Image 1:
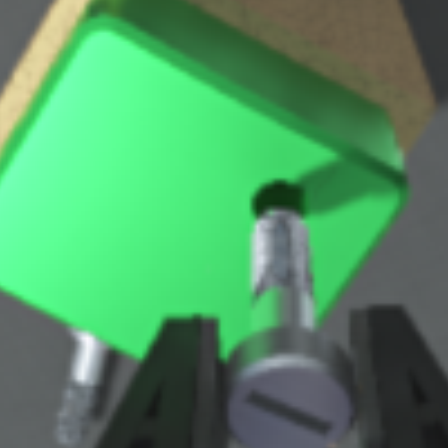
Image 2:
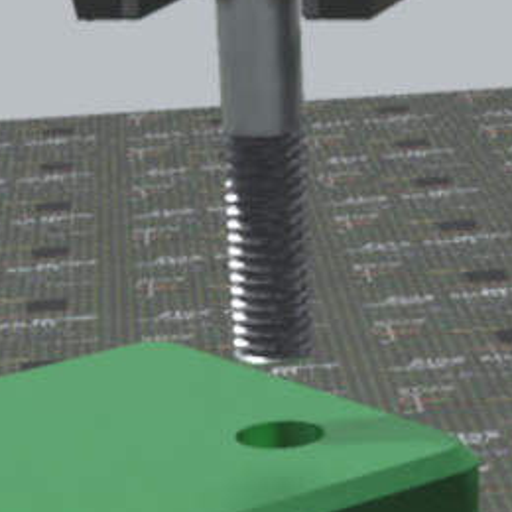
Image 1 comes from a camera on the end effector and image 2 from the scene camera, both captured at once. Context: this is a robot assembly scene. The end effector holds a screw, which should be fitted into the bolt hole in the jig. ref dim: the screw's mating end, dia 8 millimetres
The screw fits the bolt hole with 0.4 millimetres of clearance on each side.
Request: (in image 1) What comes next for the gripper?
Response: It's lined up and straight, so push it straight in.
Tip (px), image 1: (281, 232)
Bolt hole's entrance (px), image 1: (280, 205)
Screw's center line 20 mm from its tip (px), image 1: (284, 302)
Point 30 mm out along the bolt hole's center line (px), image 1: (283, 307)
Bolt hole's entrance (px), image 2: (280, 434)
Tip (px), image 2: (275, 354)
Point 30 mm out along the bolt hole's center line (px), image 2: (264, 129)
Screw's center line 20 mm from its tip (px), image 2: (264, 149)
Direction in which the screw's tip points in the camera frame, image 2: [0.05, 0.94, 0.33]
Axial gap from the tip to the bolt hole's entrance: 8.2 mm
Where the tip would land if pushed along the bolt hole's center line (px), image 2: (279, 435)
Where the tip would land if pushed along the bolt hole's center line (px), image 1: (280, 207)
